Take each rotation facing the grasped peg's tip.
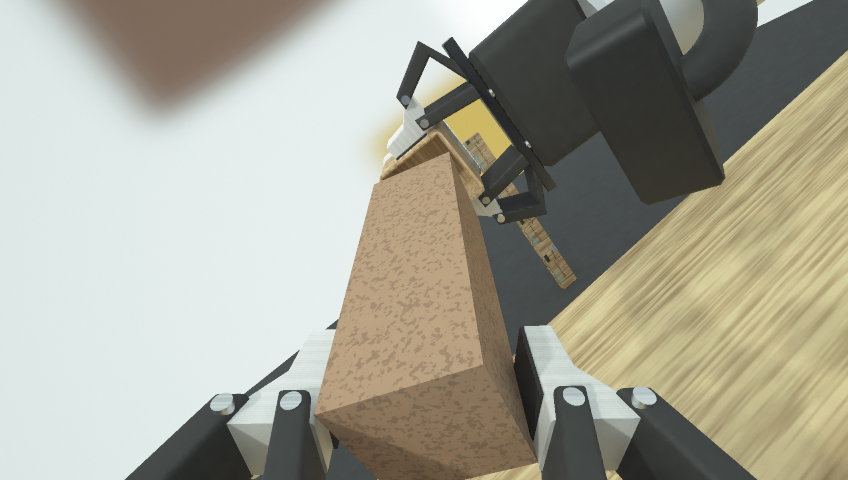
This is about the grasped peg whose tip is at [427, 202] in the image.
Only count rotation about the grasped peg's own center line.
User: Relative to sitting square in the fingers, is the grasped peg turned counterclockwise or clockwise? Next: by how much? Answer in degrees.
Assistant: 23° clockwise
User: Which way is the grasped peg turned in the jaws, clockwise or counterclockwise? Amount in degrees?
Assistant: 23° clockwise
